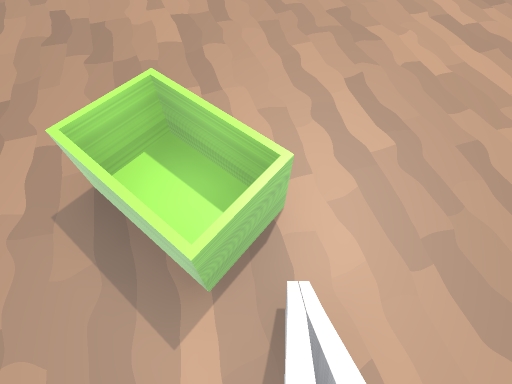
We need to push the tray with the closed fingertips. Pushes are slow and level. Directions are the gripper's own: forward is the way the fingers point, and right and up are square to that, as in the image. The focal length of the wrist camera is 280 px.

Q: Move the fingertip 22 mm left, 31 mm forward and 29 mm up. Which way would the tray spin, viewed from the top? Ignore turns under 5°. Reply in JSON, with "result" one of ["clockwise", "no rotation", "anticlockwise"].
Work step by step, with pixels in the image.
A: The push goes from (297, 300) to (248, 213).
In the image, it goes mostly up.
The center of mass is at (180, 178). Projected to the push's height, it's at (183, 187).
The push's line passes right of the center of mass.
Pushing up, right of the center of mass, turns it counterclockwise.
Answer: {"result": "anticlockwise"}

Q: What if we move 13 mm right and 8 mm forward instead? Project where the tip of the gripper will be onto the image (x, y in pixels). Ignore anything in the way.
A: (323, 290)

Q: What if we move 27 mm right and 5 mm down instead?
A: (356, 311)
